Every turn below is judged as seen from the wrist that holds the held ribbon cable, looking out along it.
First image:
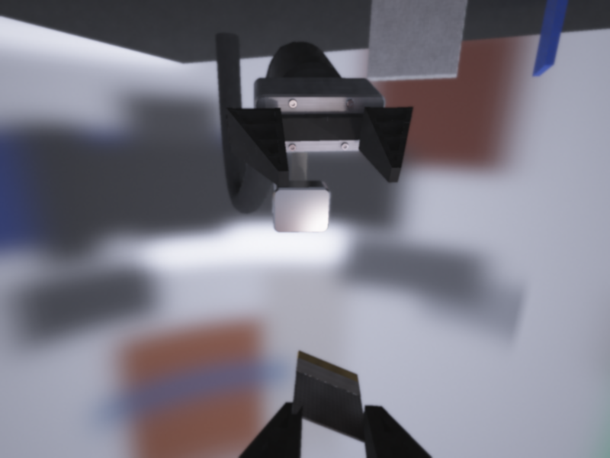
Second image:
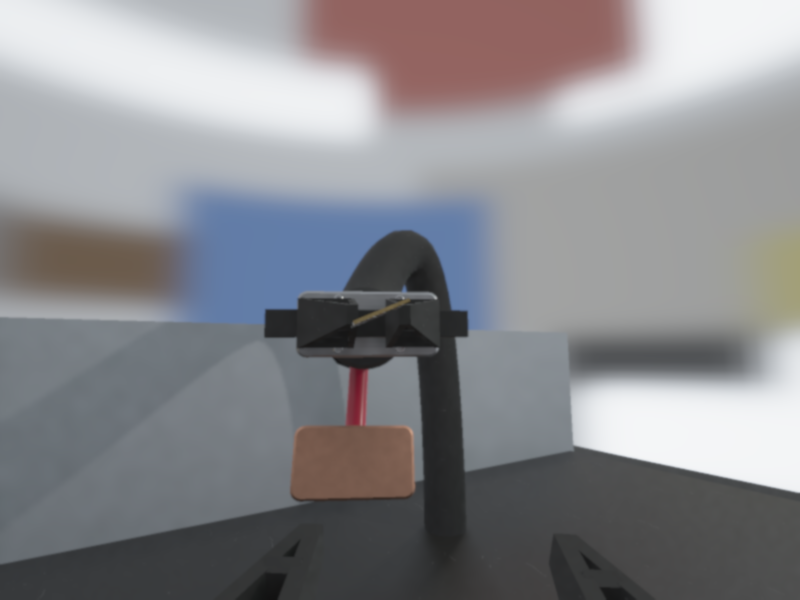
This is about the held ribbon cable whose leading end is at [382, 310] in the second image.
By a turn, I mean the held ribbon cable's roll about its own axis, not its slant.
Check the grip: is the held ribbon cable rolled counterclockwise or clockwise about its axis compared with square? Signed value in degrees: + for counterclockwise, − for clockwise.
-23

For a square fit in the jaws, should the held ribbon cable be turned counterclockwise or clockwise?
counterclockwise
